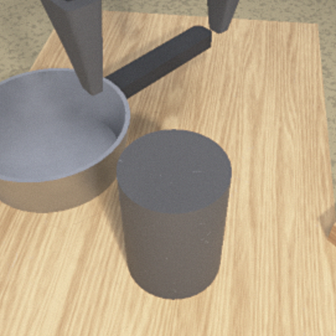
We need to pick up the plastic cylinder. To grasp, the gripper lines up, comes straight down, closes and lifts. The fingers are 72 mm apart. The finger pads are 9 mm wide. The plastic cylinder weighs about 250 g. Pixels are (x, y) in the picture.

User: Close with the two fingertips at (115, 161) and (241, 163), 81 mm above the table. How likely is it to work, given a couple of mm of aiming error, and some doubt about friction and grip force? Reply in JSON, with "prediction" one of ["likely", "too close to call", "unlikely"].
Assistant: {"prediction": "likely"}
